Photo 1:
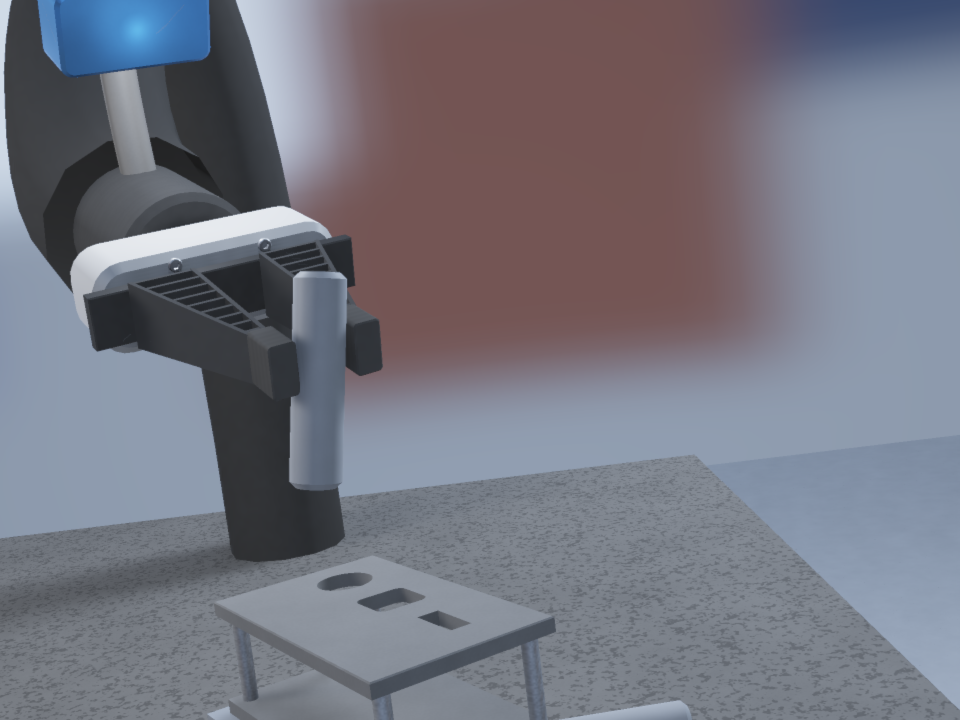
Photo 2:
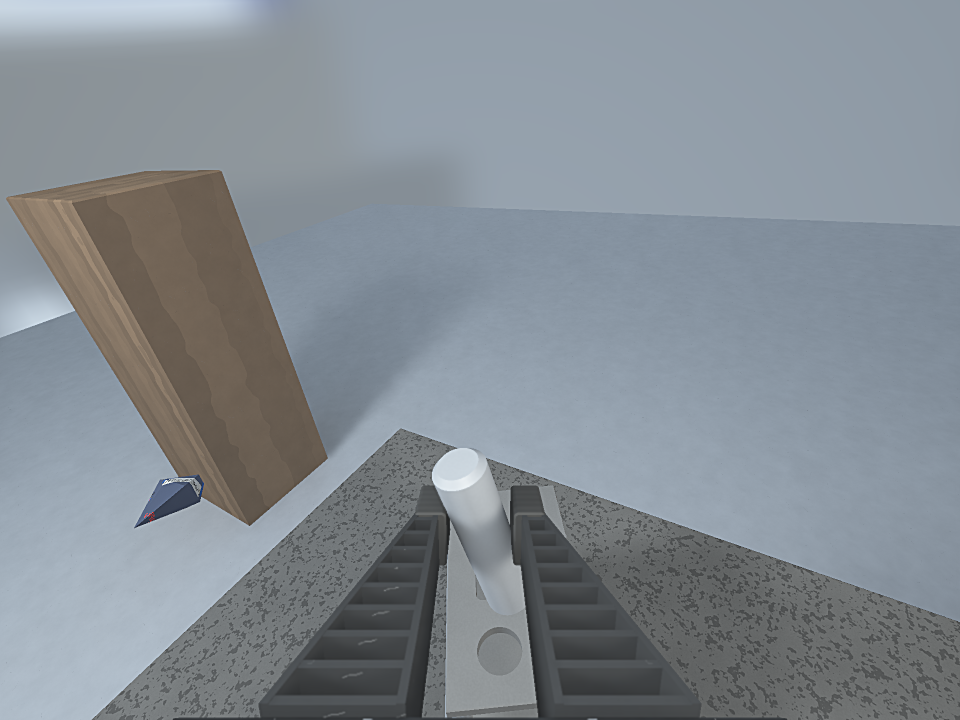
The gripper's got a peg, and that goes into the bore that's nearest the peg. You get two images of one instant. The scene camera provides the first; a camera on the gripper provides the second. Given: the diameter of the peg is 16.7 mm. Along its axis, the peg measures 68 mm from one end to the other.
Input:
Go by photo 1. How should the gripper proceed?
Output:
Tilt the peg's back end 9° left and 4° to the near side, pivoting on its bottom. Shift the peg 5.0 mm right and 5.0 mm to the far side. Then guide it straight in.

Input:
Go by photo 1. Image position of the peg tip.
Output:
(316, 487)

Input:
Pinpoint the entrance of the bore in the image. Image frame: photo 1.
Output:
(344, 581)

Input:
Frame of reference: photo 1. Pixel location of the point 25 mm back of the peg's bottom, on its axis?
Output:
(317, 408)

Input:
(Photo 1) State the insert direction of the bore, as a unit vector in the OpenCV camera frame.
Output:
[0.12, 0.99, 0.12]

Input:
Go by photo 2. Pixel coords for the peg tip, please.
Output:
(510, 594)

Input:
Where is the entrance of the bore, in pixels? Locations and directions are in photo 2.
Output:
(499, 650)

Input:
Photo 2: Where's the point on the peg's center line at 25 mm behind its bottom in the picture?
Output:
(493, 553)

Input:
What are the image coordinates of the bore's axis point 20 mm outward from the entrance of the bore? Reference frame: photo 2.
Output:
(495, 622)

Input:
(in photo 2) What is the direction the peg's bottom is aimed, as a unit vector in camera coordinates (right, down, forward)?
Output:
[0.26, 0.82, 0.50]

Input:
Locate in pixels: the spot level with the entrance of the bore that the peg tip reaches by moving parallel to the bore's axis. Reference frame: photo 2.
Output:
(515, 642)

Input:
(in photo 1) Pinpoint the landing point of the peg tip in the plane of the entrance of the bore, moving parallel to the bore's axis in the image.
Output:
(329, 588)
